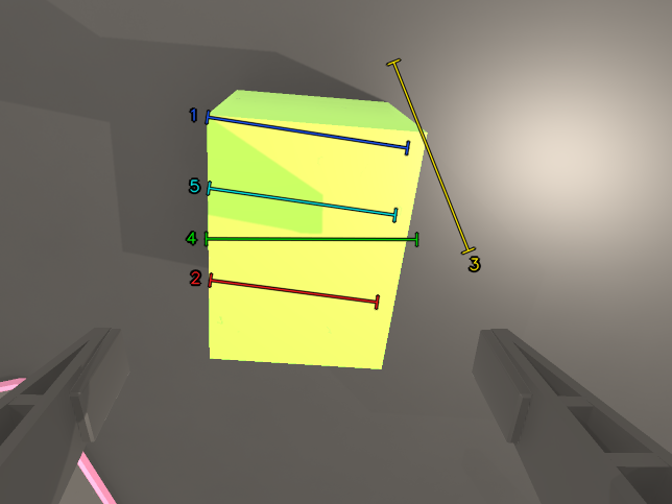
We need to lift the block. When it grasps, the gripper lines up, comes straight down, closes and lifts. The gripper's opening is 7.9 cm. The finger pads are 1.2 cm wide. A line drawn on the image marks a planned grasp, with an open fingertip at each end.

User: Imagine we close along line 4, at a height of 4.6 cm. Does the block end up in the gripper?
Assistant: Yes.
